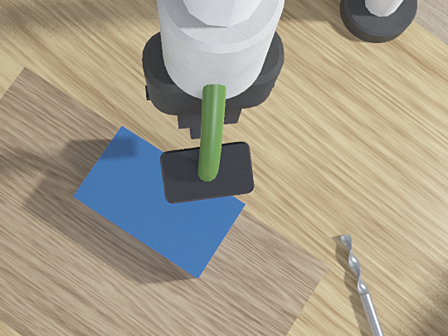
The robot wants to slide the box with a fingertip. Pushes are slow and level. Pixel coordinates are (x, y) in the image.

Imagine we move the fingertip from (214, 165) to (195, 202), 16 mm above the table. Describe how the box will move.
It slides, and turns clockwise by about 20° (seen from above).
